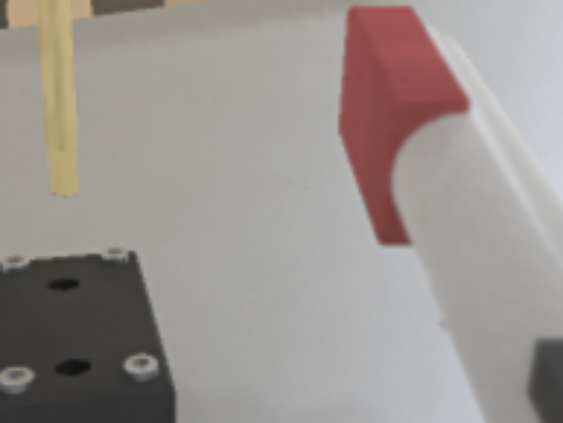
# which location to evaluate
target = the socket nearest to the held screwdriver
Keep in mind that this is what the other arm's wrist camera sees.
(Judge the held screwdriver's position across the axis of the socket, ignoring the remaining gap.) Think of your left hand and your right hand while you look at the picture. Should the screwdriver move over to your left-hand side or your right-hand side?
It should move over to the left-hand side.

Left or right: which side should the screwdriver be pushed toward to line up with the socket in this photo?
left
